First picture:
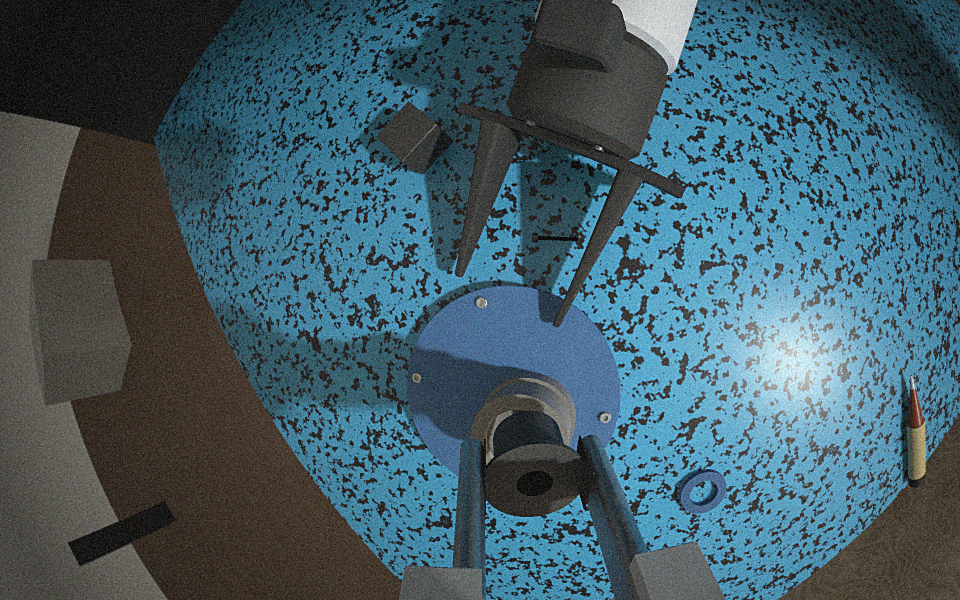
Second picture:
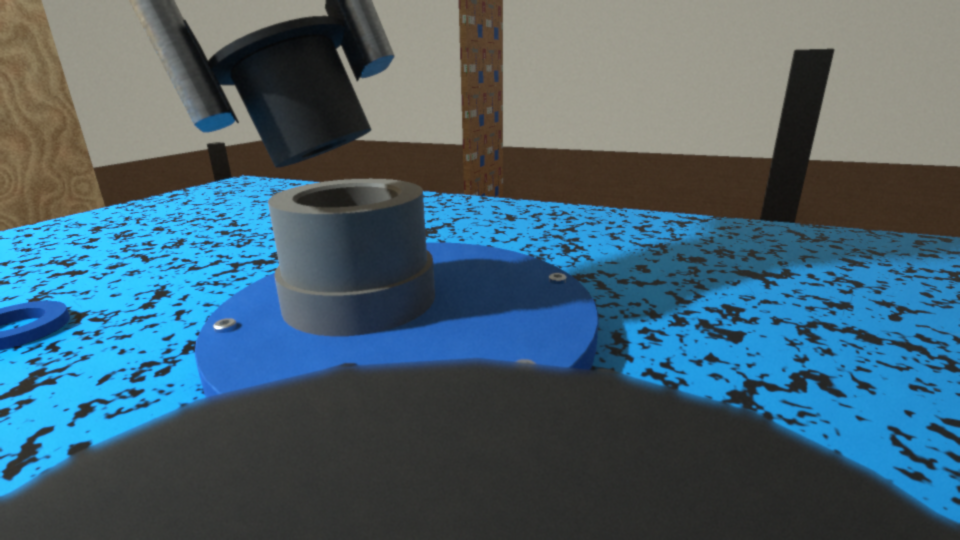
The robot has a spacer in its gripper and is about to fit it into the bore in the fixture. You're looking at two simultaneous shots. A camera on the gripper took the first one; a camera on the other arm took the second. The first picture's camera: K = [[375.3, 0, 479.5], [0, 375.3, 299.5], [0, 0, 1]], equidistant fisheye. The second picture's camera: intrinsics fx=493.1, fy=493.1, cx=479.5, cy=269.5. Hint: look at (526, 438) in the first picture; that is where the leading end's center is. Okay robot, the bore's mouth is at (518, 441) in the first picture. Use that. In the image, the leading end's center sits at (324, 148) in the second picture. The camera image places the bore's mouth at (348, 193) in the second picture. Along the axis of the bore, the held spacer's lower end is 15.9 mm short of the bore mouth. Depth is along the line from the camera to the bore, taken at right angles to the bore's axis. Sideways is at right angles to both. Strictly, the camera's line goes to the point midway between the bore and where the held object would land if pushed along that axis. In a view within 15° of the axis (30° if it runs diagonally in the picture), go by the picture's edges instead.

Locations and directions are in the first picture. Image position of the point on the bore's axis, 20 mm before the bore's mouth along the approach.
(509, 459)
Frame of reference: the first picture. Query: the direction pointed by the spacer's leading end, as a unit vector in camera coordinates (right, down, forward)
[0.00, -0.29, 0.96]
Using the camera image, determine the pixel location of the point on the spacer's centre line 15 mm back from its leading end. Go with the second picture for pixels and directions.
(300, 97)
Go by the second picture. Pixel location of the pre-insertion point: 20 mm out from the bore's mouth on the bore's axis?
(340, 129)
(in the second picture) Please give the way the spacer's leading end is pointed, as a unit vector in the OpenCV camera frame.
[0.37, 0.90, 0.24]
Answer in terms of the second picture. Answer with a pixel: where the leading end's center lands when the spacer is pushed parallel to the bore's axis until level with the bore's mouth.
(331, 202)
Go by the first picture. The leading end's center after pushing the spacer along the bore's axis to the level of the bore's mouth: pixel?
(532, 425)
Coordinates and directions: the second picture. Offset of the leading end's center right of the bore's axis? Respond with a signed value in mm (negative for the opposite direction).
-5.2
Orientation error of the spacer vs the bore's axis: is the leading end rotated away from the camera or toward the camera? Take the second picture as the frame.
toward
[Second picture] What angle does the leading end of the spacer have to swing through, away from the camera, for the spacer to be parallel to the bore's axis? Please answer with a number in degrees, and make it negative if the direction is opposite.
12
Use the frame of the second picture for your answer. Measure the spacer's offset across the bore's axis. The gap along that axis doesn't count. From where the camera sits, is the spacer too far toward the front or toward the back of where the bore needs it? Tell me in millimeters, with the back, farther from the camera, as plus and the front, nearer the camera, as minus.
-9.9 mm
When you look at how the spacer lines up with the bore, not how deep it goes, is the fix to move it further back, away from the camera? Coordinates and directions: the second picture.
Yes
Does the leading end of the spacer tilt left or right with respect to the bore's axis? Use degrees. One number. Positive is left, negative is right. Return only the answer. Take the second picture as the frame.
-18
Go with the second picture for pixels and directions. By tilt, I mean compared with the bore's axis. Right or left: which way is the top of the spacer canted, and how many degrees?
Left, 18 degrees
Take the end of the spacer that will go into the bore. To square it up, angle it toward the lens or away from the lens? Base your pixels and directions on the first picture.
Away from the lens
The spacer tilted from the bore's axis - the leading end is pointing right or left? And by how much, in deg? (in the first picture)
20° left
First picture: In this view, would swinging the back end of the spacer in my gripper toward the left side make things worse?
No
